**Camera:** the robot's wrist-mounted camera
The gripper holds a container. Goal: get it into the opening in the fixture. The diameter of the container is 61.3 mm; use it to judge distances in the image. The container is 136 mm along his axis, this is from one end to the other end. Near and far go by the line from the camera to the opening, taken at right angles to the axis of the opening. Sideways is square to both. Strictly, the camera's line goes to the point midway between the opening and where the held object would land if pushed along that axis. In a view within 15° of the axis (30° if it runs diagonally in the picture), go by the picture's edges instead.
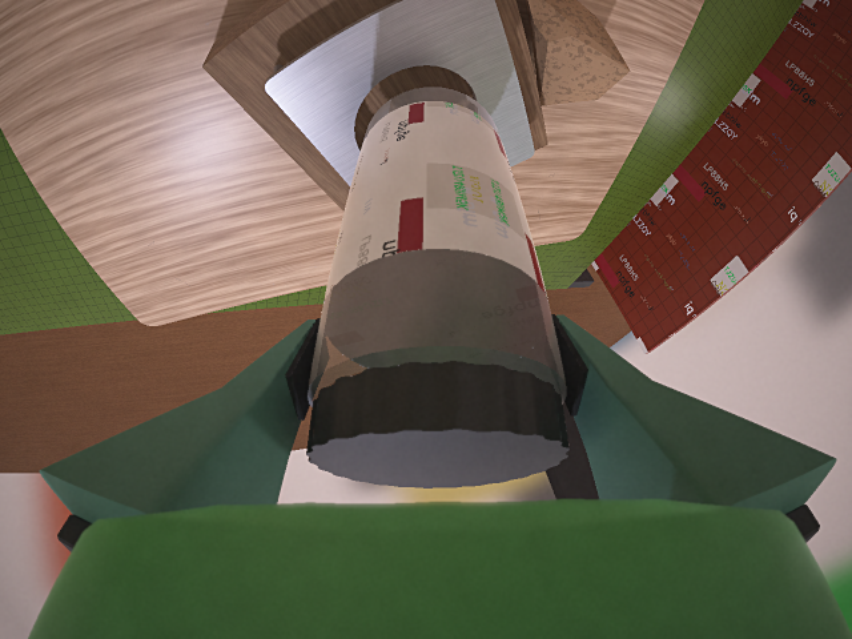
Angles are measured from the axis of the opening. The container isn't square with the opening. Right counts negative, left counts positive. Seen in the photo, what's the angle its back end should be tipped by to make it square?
-14°

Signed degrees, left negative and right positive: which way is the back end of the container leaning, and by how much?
-14°

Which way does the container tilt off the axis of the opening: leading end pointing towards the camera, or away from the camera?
Away

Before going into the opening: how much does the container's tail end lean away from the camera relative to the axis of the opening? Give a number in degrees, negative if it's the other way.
-14

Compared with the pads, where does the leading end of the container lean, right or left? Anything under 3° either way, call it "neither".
neither
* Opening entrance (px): [418, 123]
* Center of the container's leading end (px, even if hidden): [432, 147]
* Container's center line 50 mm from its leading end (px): [433, 214]
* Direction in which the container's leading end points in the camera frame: [0.00, -0.82, 0.57]
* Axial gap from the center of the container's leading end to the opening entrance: 20.0 mm
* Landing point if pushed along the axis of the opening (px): [418, 126]
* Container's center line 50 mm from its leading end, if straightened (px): [475, 221]
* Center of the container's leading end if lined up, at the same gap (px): [431, 144]
